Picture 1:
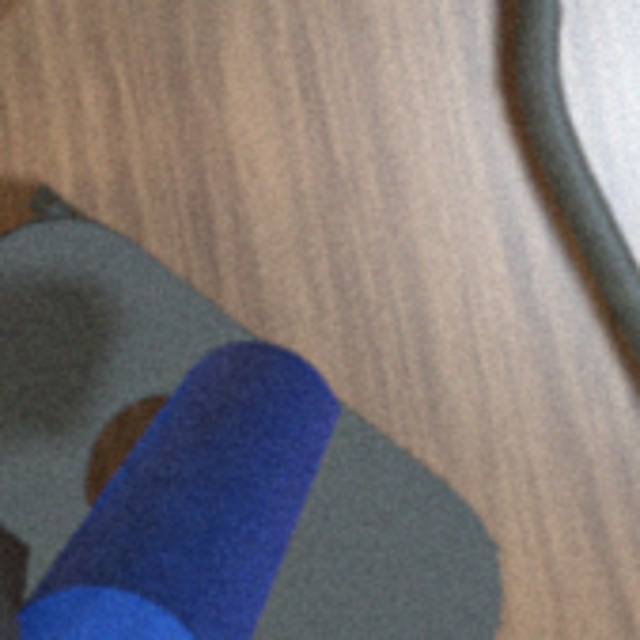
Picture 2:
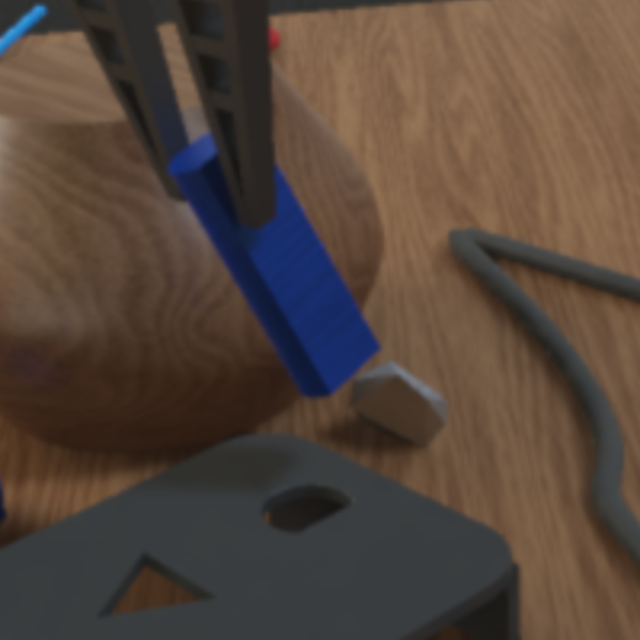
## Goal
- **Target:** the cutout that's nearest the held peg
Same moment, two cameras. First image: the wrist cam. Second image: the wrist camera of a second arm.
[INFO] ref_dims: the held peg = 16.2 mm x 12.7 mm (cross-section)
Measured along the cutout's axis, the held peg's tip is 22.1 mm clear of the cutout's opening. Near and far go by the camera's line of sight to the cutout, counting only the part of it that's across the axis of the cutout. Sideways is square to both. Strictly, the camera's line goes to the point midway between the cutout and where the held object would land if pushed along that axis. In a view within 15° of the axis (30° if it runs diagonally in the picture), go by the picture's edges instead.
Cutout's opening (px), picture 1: (164, 479)
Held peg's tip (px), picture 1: (258, 431)
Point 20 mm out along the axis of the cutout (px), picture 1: (196, 551)
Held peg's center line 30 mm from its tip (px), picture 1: (175, 589)
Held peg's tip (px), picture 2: (340, 369)
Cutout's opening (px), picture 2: (307, 507)
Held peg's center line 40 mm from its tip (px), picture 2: (231, 182)
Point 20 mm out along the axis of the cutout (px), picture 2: (299, 408)
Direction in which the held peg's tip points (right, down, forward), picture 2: [0.50, 0.79, 0.36]
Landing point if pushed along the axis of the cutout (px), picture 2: (347, 478)
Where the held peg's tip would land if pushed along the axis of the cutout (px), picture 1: (214, 368)
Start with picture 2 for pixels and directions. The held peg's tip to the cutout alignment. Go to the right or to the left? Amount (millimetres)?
Left, 7.5 mm
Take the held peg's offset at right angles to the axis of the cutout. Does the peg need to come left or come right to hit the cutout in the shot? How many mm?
Left, 7.5 mm
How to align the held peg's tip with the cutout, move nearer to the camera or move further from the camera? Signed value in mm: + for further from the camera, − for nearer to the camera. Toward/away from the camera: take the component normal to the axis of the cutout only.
-9.4
